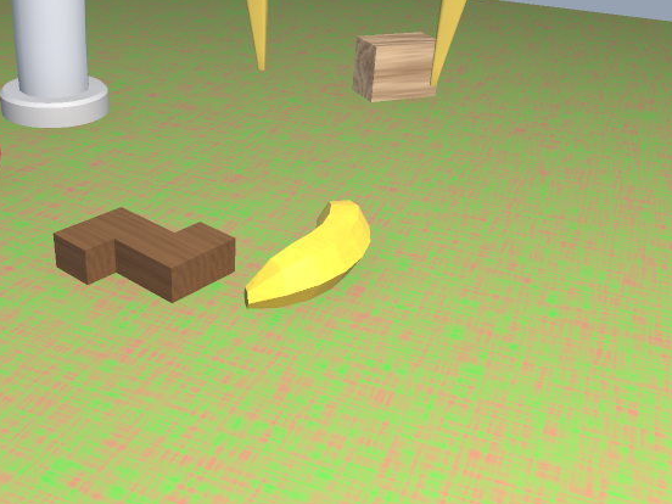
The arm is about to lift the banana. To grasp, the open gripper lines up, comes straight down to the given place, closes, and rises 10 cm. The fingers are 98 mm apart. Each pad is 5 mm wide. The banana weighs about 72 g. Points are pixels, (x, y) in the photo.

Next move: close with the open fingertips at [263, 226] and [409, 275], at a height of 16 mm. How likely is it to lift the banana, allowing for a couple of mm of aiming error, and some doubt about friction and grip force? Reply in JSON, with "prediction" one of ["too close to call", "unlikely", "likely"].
{"prediction": "too close to call"}
